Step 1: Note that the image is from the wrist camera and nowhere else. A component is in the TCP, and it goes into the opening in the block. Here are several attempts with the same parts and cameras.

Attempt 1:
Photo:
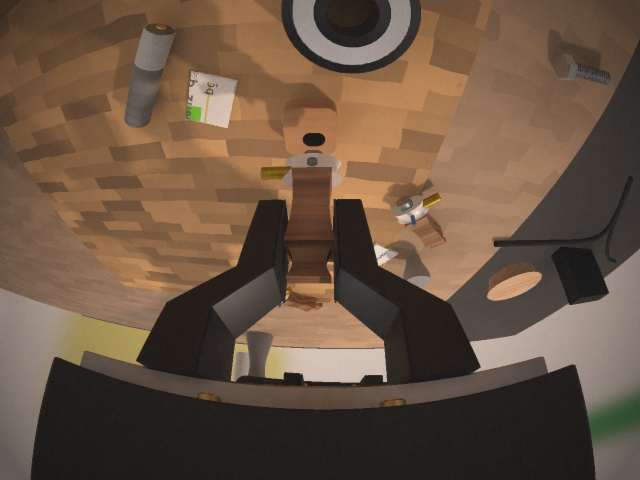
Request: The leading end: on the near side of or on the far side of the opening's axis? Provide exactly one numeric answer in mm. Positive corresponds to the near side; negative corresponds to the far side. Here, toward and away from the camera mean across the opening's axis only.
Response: 0
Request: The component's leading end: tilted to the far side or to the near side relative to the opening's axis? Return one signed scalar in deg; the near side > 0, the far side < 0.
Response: 0
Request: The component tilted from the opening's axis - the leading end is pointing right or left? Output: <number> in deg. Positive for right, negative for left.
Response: 0
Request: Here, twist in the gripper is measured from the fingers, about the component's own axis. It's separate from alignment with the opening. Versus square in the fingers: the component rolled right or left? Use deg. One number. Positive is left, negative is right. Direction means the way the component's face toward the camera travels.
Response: 0
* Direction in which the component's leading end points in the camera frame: [0.01, -0.81, 0.58]

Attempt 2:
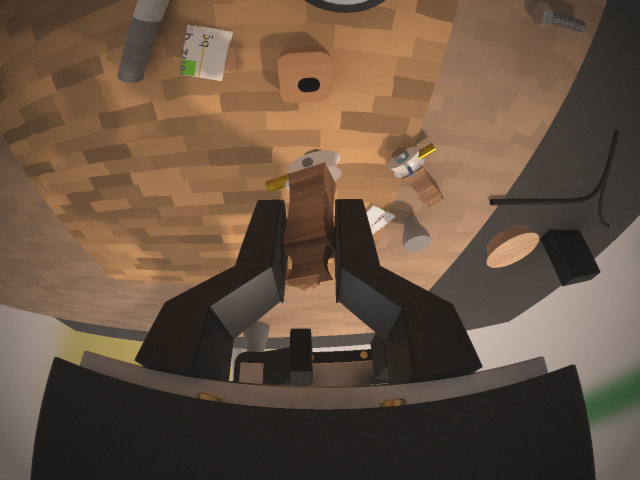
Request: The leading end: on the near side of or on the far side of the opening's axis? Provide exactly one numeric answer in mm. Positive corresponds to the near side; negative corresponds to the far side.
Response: -21
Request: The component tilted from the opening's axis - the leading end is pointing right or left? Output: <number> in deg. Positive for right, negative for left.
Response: 4
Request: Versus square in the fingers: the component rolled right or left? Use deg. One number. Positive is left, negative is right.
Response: 21
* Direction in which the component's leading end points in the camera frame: [0.01, -0.81, 0.58]

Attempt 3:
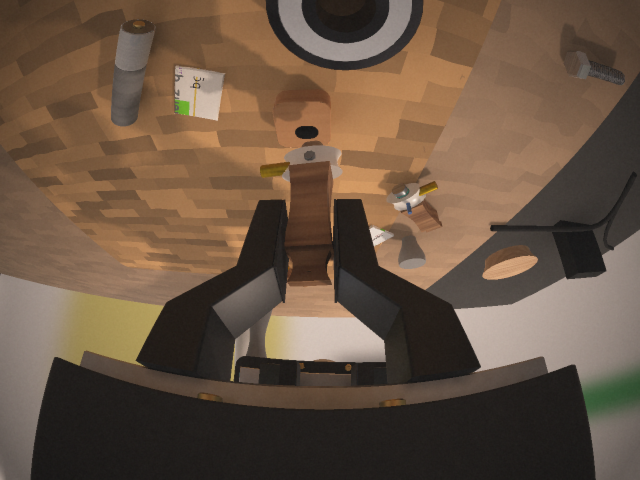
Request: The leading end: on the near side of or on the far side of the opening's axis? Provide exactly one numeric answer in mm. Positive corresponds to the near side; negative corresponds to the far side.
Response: 1
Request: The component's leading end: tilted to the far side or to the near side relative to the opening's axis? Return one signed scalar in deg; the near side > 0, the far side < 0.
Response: 0
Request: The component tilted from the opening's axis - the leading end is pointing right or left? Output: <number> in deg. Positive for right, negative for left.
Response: 0
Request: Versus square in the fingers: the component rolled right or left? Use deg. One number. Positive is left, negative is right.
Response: 7
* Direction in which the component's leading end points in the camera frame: [0.00, -0.89, 0.46]

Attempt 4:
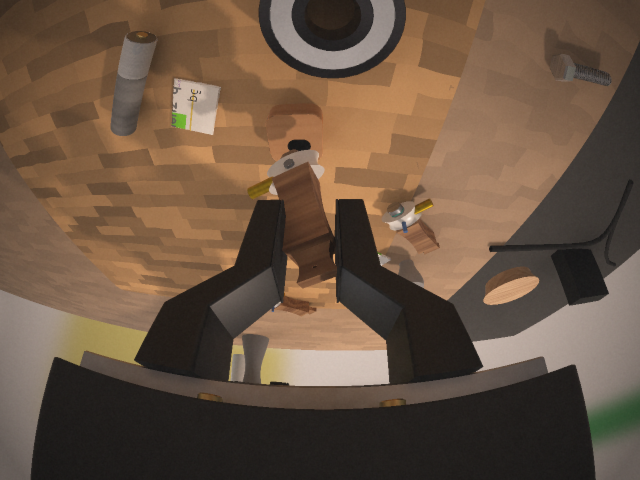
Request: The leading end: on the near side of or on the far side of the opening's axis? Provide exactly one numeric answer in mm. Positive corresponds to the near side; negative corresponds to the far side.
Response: 0
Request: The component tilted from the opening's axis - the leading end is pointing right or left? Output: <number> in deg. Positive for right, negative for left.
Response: -12
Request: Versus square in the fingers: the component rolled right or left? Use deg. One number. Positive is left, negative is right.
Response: 20
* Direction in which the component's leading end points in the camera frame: [-0.21, -0.80, 0.56]

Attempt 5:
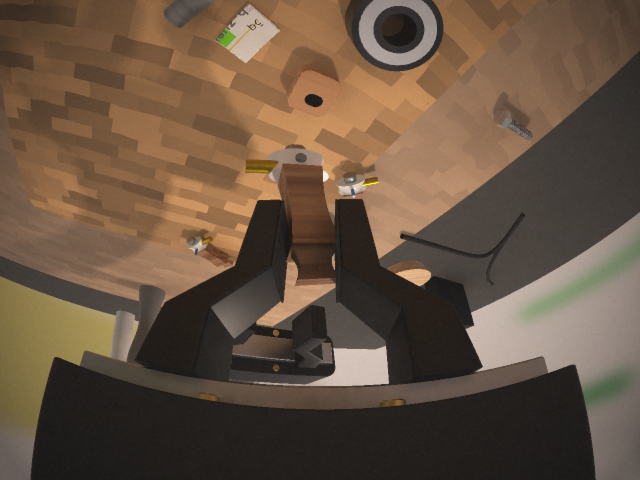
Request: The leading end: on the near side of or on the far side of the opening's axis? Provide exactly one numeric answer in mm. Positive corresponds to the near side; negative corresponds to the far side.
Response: 3
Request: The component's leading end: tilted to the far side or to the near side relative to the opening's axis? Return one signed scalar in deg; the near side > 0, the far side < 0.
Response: 4
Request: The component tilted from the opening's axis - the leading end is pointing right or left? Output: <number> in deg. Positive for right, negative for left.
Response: -6
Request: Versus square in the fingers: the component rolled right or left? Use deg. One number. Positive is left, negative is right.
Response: -16
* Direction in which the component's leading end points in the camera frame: [-0.16, -0.86, 0.49]

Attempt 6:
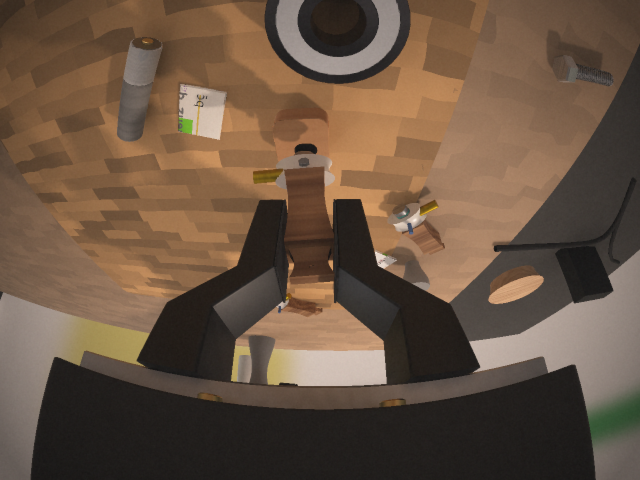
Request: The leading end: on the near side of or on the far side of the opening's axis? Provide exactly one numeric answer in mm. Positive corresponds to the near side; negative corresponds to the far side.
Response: 2
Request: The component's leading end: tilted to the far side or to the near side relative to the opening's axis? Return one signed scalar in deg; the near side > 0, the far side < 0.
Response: -1
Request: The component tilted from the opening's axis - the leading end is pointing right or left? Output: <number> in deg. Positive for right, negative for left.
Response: -5
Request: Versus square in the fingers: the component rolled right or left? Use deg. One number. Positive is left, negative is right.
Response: 0
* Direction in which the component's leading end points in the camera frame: [-0.08, -0.80, 0.59]

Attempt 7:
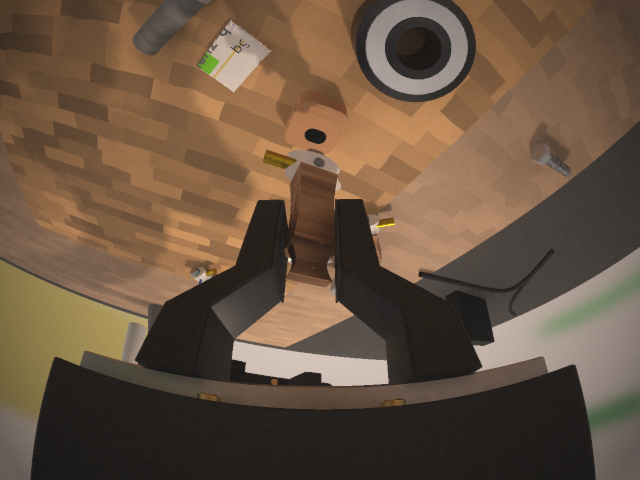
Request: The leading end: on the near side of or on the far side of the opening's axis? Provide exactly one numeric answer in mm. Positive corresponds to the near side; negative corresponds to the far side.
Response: 0
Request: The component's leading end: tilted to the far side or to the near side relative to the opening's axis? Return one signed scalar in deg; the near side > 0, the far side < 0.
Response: 0
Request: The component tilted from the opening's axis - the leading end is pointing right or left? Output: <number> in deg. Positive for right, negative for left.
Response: 0
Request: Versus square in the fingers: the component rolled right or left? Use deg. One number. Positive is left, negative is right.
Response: -25
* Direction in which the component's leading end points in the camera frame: [0.02, -0.82, 0.58]

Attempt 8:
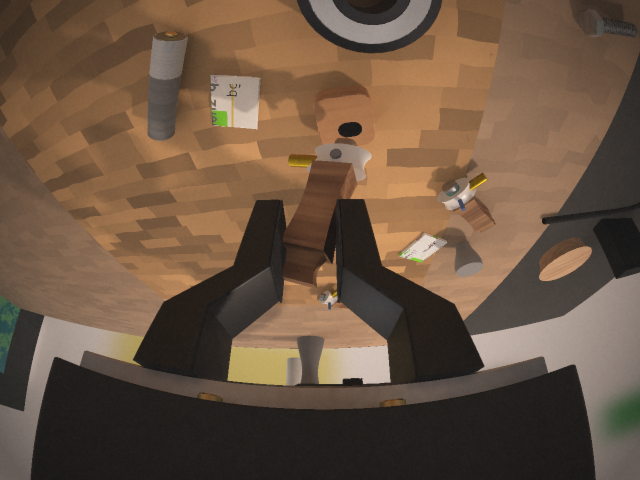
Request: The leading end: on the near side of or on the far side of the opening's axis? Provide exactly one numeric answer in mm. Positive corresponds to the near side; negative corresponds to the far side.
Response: 1
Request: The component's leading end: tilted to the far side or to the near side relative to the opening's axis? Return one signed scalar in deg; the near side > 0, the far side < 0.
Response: 10
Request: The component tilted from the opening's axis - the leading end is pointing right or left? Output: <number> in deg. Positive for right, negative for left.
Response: 19
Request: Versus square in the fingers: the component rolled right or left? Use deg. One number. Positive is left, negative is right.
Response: 14
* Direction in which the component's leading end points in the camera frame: [0.30, -0.88, 0.35]
